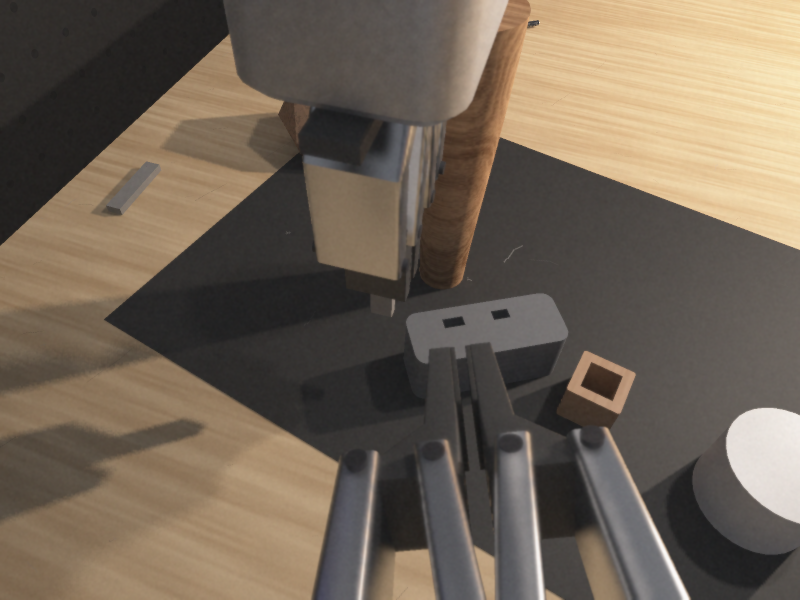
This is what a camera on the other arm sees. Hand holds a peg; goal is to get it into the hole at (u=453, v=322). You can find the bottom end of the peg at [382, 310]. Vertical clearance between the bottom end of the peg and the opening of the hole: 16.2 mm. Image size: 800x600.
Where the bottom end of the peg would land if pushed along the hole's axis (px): [382, 335]

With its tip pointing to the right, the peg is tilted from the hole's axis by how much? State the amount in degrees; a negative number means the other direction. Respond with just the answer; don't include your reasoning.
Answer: 1

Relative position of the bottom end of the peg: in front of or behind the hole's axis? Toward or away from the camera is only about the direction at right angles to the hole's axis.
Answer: In front

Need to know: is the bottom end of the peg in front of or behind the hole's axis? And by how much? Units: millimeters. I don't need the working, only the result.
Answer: 10.2 mm in front
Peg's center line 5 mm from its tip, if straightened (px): [382, 302]

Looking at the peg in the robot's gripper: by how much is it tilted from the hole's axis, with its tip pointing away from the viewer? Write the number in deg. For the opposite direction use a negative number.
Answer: -2

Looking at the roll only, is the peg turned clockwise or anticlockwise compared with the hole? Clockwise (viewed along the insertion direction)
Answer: Clockwise

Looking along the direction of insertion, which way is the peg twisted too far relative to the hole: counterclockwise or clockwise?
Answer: clockwise
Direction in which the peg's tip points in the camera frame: [-0.02, 0.66, 0.75]
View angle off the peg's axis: 41 deg
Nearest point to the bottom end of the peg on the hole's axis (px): [457, 297]
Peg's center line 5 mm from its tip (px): [382, 302]
